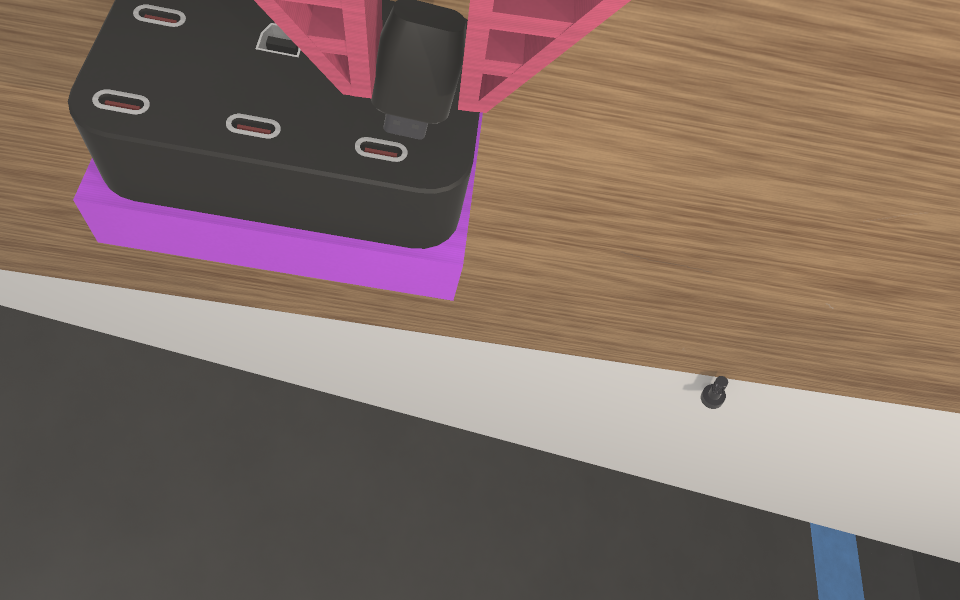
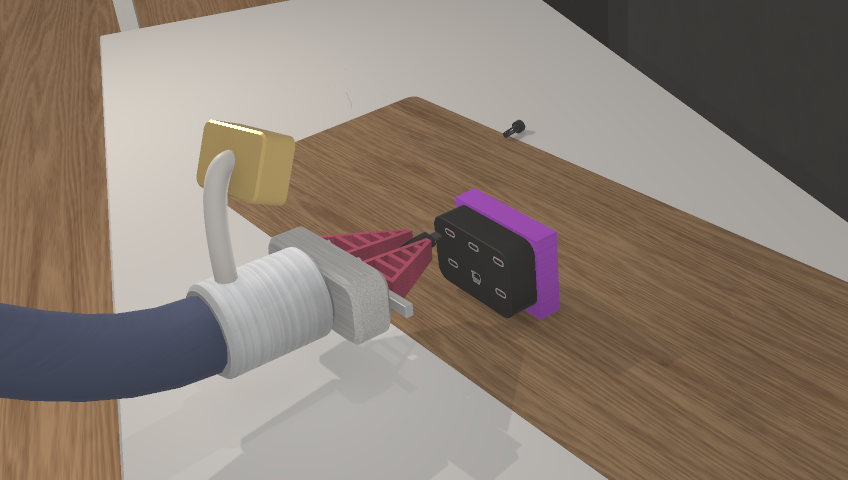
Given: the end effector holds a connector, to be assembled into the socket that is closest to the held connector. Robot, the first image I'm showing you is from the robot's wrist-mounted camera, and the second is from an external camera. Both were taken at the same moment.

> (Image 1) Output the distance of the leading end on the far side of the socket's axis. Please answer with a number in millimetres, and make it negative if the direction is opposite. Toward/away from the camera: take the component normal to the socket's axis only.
0
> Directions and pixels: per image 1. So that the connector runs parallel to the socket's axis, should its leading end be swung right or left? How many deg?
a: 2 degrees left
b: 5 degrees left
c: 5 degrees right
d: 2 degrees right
c
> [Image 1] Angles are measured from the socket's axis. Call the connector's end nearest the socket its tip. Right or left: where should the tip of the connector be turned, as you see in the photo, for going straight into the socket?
right
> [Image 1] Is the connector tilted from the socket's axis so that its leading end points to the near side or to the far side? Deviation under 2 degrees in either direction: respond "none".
near side
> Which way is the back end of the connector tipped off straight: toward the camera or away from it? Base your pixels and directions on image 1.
The back end is tipped away from the camera.
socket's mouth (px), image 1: (381, 149)
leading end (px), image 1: (404, 132)
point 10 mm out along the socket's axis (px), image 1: (383, 116)
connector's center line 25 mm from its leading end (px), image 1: (427, 26)
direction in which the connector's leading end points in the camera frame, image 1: [-0.24, 0.53, 0.81]
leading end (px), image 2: (438, 234)
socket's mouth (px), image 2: (450, 232)
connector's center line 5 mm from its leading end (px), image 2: (432, 237)
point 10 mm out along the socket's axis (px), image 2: (438, 238)
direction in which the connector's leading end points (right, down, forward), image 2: [0.83, -0.44, 0.35]
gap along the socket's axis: 6 mm
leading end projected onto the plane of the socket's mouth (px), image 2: (446, 230)
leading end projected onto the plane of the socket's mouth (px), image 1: (402, 153)
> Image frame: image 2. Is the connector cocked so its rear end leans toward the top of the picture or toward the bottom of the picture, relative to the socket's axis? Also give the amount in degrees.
down, 3 degrees
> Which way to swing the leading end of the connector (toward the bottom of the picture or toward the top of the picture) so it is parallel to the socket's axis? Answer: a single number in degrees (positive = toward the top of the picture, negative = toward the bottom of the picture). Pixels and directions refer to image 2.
-3
